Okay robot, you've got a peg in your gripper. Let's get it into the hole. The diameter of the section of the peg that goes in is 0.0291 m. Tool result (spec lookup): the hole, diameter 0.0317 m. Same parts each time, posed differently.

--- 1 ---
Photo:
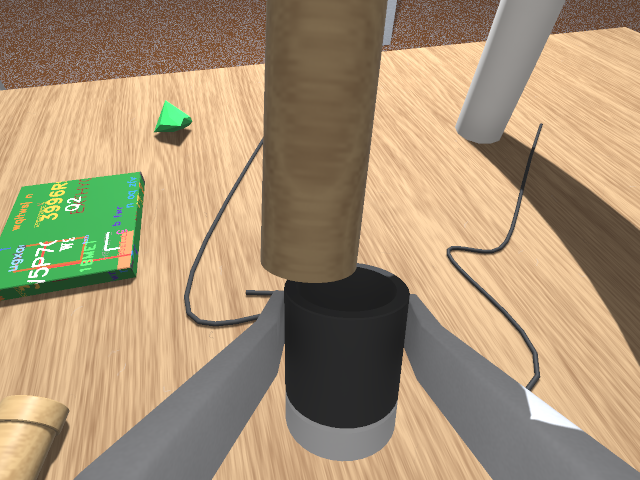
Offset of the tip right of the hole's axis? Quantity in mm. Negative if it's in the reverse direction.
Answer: -11.9

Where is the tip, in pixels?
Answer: [308, 261]

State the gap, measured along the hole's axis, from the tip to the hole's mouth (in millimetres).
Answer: 9.0

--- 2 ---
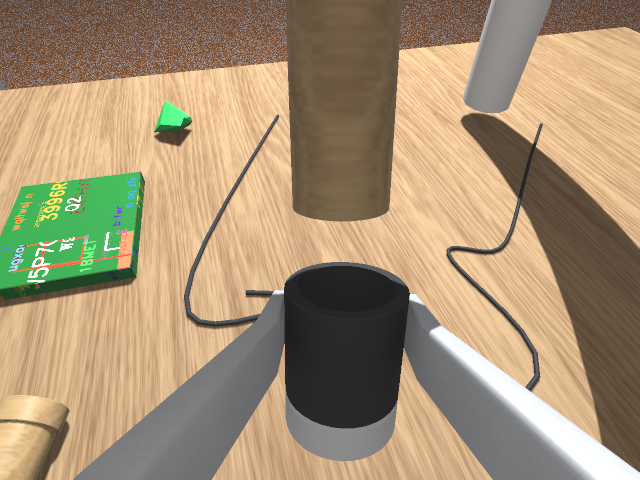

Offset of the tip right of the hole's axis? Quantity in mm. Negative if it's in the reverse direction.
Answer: -2.9

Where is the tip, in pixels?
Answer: [340, 206]

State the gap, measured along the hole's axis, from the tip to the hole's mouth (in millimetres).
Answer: 25.2

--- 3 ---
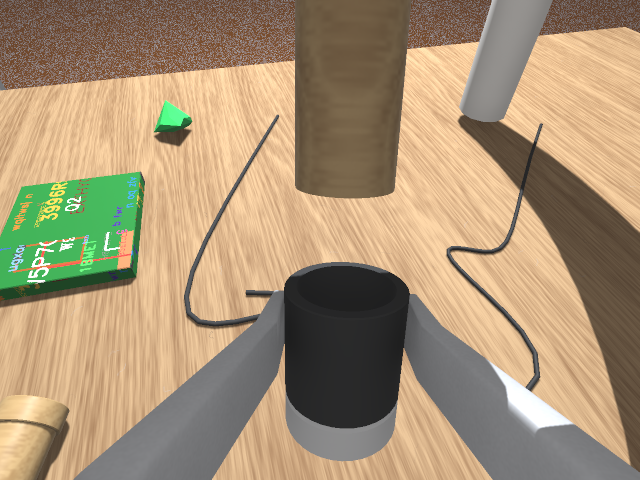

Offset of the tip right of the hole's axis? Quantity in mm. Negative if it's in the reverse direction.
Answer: -2.0

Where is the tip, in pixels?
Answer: [344, 186]

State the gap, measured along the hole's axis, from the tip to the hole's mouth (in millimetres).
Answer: 31.3

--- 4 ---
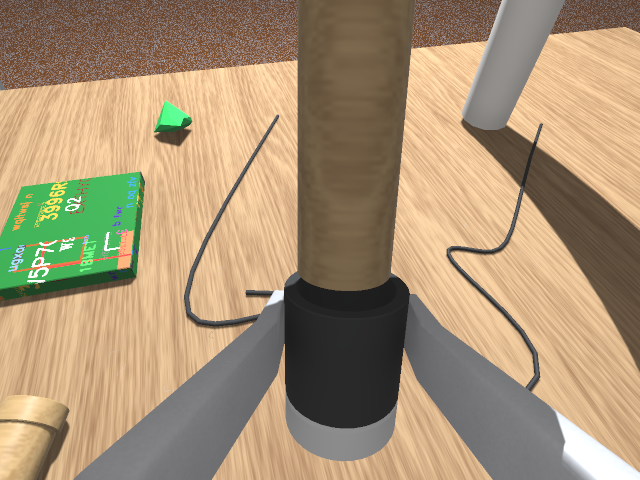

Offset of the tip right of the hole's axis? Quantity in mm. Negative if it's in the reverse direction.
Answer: -1.1

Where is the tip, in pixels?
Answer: [343, 269]

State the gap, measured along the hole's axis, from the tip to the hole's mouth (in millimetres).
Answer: 5.4

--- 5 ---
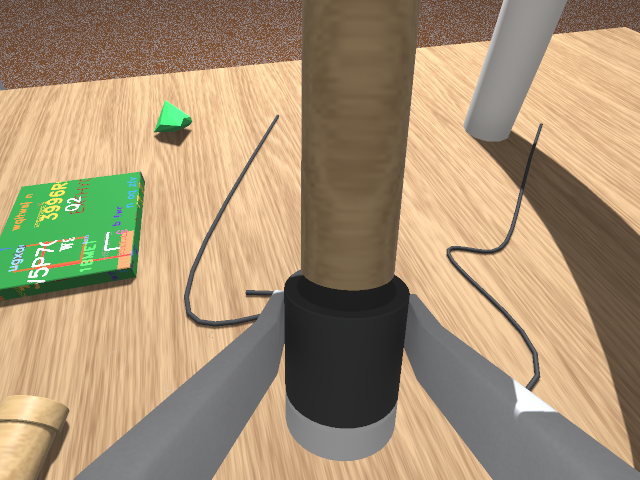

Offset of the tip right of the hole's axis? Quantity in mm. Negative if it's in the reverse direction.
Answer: 0.0

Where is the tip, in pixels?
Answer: [347, 268]

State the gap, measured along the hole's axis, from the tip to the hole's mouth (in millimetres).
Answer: 5.9

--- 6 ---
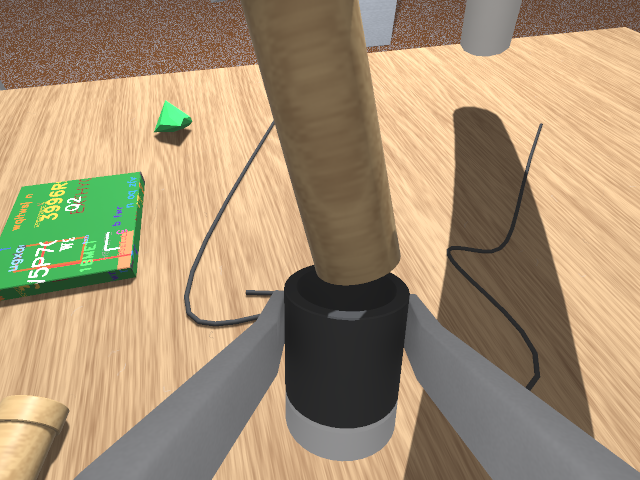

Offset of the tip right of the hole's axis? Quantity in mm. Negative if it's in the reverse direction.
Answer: 3.2

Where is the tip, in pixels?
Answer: [357, 260]

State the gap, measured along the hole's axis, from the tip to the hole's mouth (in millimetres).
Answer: 4.3

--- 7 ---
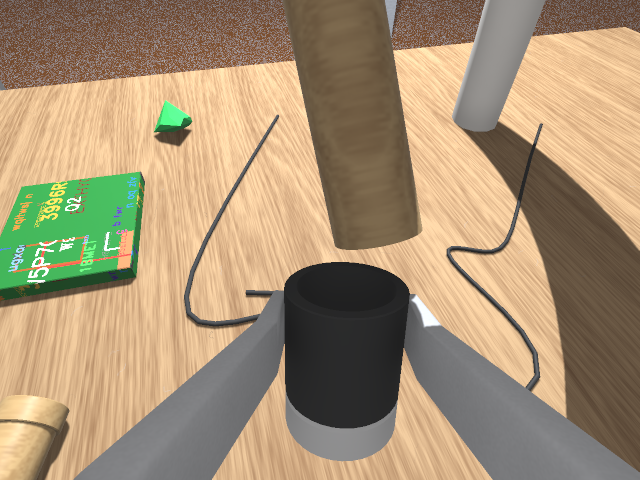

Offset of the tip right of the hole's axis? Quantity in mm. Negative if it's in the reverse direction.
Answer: 9.0

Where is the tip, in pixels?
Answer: [377, 236]

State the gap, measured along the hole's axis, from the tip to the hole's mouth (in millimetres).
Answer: 13.3

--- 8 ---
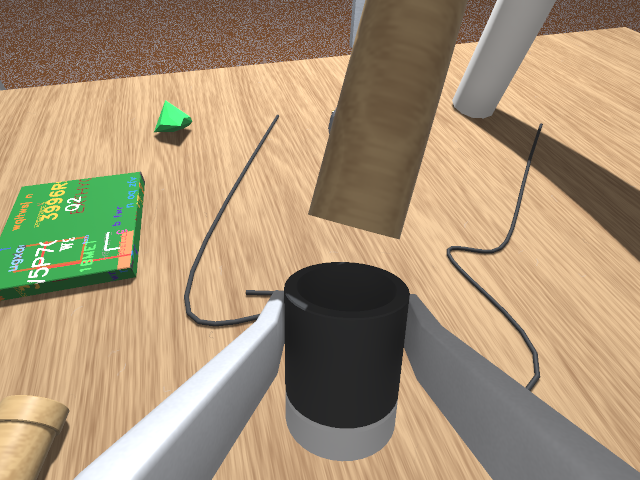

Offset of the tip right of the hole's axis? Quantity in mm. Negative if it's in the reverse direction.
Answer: 1.2

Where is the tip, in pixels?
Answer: [353, 226]

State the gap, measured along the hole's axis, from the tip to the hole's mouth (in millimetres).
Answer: 18.7
